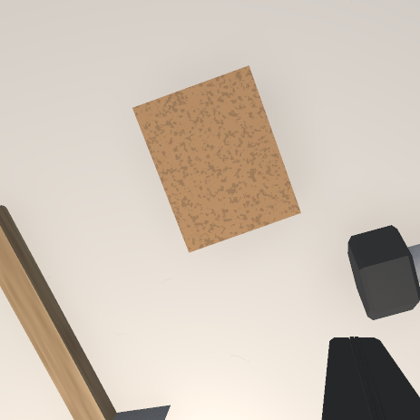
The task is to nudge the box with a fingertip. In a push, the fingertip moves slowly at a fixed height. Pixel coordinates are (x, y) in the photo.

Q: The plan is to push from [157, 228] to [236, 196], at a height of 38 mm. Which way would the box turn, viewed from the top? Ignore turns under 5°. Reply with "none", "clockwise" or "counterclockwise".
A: counterclockwise
